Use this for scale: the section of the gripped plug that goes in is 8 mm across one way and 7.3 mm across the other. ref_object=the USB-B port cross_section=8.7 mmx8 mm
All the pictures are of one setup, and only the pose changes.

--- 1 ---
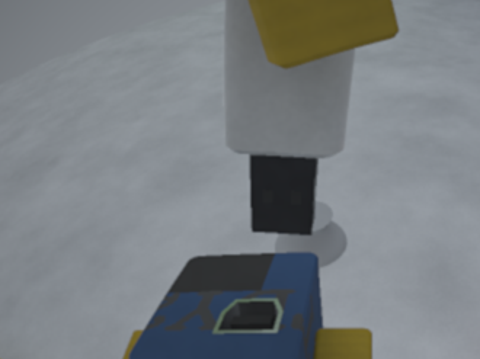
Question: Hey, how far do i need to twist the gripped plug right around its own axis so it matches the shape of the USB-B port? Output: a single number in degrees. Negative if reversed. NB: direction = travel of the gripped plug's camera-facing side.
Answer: -2
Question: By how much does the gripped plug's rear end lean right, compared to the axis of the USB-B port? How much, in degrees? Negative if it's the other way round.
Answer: 5
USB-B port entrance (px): [250, 315]
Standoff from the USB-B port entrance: 15.4 mm

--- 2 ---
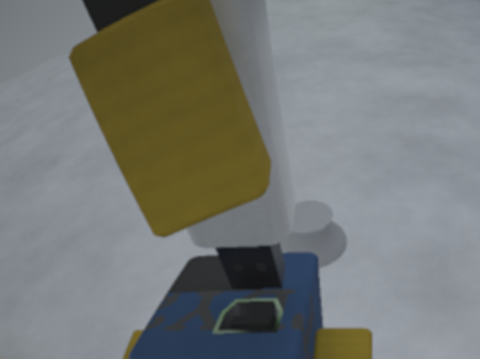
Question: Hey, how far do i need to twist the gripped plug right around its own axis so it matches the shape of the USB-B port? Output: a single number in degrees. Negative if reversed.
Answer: 0
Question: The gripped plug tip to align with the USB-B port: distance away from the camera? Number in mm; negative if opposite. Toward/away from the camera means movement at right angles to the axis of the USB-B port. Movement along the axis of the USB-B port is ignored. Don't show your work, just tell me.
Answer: -4.7
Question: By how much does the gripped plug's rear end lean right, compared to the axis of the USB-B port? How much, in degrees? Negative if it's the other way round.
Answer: -7
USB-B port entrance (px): [250, 315]
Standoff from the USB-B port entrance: 4.9 mm

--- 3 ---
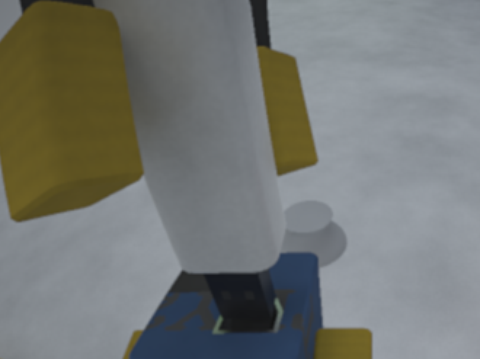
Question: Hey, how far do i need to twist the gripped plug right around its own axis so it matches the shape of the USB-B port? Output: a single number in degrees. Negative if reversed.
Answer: 2
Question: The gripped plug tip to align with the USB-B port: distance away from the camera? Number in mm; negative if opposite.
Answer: -2.1
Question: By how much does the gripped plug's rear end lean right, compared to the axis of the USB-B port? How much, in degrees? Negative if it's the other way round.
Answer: -6
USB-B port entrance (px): [250, 315]
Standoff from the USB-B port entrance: 1.2 mm

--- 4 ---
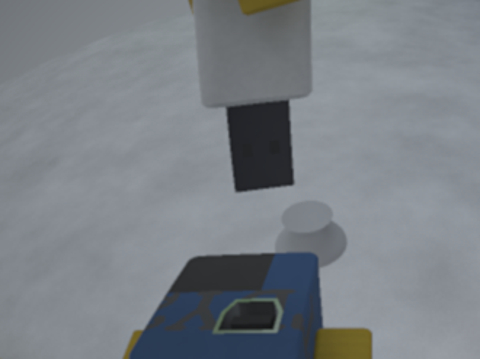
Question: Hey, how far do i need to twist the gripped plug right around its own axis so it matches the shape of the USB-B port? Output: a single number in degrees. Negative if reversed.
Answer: -15
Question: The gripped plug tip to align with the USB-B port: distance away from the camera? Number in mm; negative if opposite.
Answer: -2.6
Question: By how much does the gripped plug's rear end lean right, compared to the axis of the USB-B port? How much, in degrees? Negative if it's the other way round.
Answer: 0
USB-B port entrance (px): [250, 315]
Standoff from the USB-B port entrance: 20.0 mm

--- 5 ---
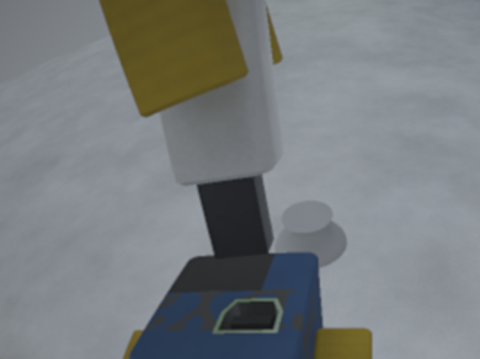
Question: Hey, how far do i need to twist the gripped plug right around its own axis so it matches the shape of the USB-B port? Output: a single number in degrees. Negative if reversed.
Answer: 0
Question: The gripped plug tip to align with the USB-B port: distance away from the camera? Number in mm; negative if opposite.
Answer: -2.0
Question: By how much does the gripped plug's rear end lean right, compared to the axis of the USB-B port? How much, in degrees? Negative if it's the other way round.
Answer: -4
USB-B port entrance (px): [250, 315]
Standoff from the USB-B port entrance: 10.8 mm

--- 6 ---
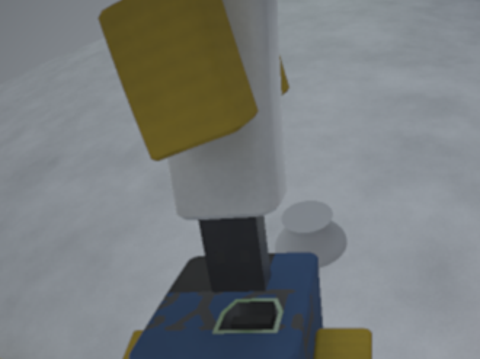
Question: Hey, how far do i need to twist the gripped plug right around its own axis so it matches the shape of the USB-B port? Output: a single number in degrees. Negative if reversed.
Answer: 0
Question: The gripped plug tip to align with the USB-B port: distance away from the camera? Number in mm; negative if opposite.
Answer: 0.0
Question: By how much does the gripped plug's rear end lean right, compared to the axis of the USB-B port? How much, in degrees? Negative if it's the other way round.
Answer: 0
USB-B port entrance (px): [250, 315]
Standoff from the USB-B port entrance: 6.3 mm

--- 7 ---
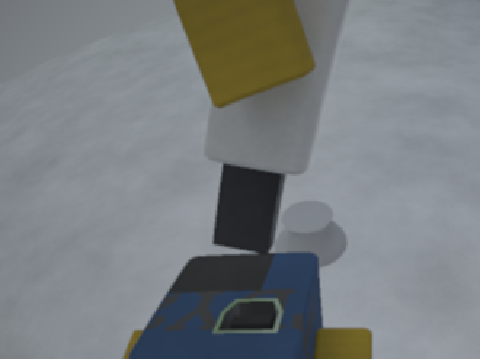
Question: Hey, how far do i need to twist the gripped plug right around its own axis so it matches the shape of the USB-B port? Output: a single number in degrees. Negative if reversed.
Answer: 1
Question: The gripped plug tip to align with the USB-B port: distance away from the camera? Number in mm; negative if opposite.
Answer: -1.4
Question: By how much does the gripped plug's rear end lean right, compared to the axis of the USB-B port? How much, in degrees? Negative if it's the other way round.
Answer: 15
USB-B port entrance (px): [250, 315]
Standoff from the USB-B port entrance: 11.8 mm

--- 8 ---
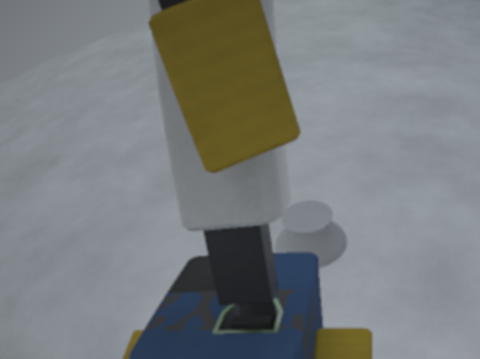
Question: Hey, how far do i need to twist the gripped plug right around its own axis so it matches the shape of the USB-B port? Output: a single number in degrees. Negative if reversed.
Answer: 1
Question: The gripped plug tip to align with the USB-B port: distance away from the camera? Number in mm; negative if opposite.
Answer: 1.3
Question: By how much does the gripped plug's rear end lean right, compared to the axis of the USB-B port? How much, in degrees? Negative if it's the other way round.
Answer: -2
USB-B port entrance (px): [250, 315]
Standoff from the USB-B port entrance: 4.6 mm
